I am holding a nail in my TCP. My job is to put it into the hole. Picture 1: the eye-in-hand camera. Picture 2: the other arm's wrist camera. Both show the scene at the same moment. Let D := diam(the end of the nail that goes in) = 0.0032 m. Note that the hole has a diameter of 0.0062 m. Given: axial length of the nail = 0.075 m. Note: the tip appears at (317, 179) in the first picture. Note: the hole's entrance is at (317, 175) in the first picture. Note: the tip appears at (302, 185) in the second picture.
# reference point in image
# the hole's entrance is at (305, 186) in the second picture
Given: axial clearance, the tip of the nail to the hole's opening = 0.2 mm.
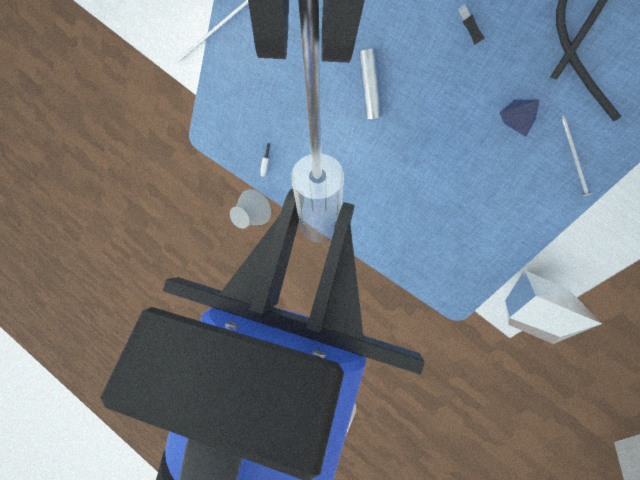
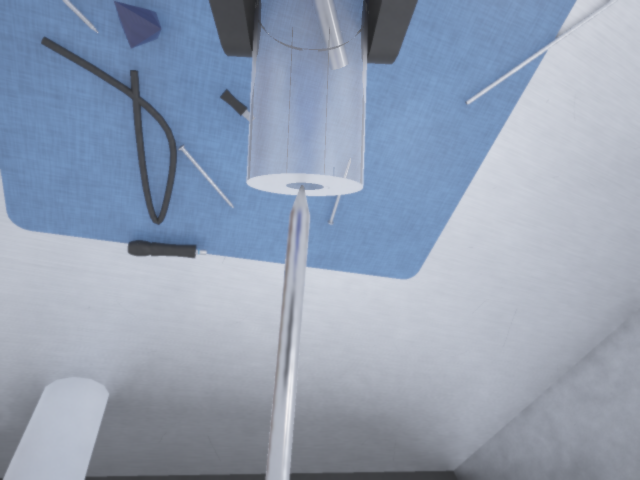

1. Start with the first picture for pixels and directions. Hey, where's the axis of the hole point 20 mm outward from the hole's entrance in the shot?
(315, 140)

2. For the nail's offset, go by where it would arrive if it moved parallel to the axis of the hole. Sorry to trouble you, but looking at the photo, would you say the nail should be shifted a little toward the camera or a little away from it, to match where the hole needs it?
away

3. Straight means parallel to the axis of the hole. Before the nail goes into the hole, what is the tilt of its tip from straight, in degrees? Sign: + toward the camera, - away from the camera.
-7°

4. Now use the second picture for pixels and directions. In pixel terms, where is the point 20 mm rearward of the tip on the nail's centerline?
(291, 316)

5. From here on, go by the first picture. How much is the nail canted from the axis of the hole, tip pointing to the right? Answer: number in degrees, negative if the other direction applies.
0

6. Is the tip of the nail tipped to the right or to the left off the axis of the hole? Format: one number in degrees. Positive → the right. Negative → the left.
0

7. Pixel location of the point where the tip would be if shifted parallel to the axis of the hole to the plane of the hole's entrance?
(317, 179)

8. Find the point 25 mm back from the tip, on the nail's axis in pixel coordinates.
(315, 143)

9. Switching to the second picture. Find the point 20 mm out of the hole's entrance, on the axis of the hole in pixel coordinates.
(300, 312)

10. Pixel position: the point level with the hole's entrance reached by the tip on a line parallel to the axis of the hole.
(302, 184)
